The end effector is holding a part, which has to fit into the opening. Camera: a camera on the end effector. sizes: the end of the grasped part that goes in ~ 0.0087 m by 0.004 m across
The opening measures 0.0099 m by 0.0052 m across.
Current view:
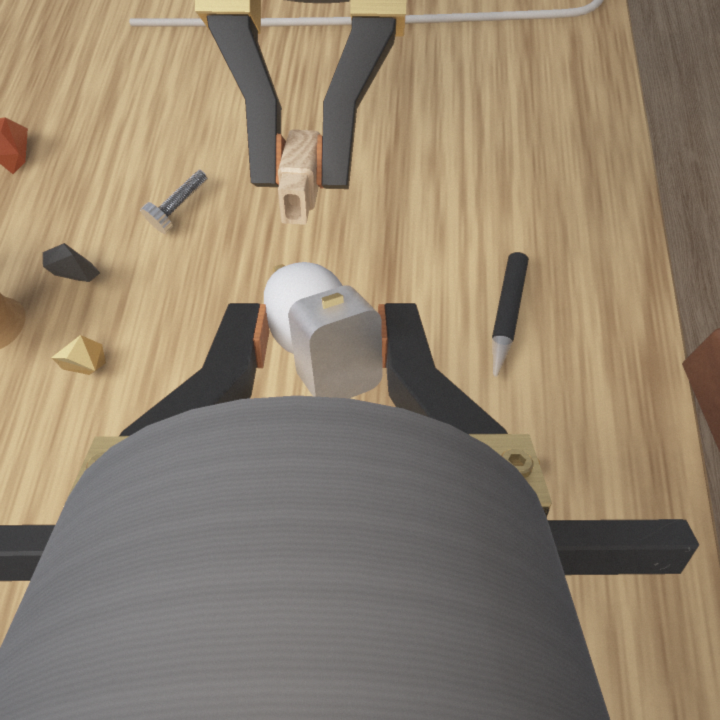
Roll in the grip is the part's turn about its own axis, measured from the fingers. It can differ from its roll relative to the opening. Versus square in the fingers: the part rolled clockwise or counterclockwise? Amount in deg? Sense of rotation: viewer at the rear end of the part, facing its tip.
4° counterclockwise
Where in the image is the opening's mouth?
[292, 207]
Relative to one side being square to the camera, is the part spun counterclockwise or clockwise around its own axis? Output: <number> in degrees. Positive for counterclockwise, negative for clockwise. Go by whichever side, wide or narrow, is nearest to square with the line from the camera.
-27
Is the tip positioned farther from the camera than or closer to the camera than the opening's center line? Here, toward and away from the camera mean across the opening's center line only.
Farther
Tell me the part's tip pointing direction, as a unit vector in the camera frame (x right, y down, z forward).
[-0.46, -0.55, 0.70]
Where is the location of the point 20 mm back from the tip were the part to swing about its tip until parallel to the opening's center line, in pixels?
[268, 329]
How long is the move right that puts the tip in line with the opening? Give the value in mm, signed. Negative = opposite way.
-1.1
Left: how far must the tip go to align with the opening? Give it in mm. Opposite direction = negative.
1.1
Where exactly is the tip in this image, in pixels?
[280, 277]
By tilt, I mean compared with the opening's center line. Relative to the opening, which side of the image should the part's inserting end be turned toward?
Right
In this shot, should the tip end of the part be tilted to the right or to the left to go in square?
It should be tilted to the right.
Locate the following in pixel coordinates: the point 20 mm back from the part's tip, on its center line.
[307, 311]
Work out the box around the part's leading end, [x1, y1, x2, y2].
[272, 264, 287, 290]
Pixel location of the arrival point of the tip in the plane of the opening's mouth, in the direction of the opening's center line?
[293, 217]
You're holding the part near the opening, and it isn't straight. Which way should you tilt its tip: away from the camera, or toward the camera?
toward
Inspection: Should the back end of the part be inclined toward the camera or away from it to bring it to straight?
The back end should be inclined 23° away from the camera.
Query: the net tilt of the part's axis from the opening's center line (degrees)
35
